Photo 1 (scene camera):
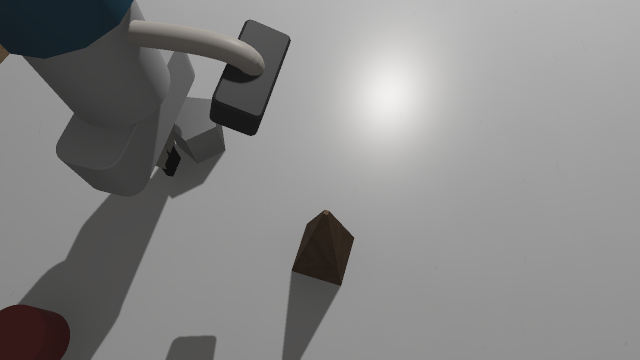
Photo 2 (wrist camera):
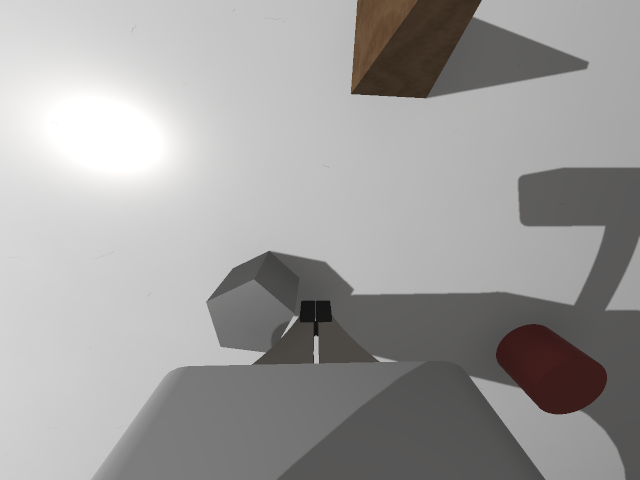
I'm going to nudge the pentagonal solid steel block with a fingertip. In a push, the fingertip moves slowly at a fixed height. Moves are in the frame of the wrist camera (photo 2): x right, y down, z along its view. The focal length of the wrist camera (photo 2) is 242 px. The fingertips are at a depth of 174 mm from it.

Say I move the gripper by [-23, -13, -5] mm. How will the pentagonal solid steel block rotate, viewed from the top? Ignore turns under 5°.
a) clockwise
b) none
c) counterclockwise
c

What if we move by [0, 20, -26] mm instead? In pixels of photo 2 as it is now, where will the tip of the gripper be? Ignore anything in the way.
[314, 349]
